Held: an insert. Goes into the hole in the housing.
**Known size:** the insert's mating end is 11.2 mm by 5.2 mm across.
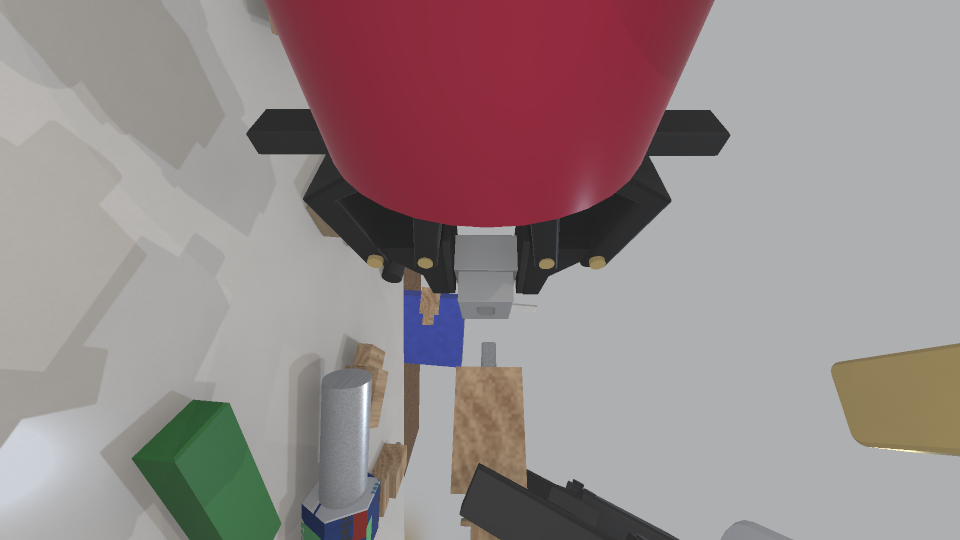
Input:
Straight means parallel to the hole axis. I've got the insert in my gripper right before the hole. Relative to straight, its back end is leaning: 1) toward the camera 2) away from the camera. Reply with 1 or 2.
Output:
1
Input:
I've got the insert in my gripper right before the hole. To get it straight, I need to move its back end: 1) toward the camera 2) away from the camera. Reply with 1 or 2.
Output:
2
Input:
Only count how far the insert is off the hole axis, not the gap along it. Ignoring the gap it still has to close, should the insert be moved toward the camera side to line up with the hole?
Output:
Yes
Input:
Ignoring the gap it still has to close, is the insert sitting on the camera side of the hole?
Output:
No
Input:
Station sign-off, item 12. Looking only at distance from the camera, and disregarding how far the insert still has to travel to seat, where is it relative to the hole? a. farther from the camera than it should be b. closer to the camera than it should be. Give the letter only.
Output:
a
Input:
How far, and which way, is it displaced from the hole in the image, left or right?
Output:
1.1 mm right
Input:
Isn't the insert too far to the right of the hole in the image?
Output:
Yes
